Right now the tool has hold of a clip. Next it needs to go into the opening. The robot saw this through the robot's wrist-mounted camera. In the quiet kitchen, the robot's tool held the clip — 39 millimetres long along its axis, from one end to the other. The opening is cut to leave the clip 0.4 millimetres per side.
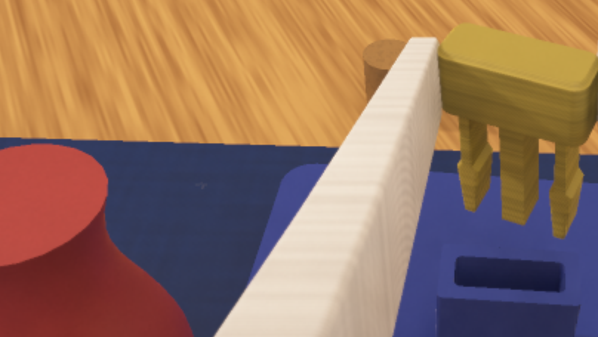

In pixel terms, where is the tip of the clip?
[520, 210]
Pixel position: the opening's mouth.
[510, 273]
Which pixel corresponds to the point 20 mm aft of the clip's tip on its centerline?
[519, 135]
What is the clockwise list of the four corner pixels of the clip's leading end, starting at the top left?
[480, 183], [577, 211], [563, 239], [464, 209]
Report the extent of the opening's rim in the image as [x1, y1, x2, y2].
[453, 255, 565, 292]
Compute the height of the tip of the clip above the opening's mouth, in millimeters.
22.5
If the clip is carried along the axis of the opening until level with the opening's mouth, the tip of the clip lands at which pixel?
[511, 285]
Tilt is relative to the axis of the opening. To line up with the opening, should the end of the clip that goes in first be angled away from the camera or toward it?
toward
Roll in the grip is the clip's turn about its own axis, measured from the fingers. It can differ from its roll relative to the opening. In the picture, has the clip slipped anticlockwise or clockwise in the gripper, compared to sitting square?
clockwise
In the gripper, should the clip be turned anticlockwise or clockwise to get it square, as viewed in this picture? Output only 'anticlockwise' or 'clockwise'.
anticlockwise
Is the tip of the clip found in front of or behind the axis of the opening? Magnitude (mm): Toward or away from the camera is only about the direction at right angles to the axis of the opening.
3.0 mm in front
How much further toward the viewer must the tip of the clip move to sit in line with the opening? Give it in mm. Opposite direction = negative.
-3.0
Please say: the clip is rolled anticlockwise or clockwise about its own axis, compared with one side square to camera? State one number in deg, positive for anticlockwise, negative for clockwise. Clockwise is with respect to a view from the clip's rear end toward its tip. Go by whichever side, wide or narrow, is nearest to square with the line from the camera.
-23
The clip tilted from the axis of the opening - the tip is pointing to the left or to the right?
right
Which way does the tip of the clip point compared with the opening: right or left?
Right
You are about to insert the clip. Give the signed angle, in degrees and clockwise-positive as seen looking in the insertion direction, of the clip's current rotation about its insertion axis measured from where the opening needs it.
+22°
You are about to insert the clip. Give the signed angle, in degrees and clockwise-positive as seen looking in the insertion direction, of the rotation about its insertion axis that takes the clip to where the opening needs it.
-22°
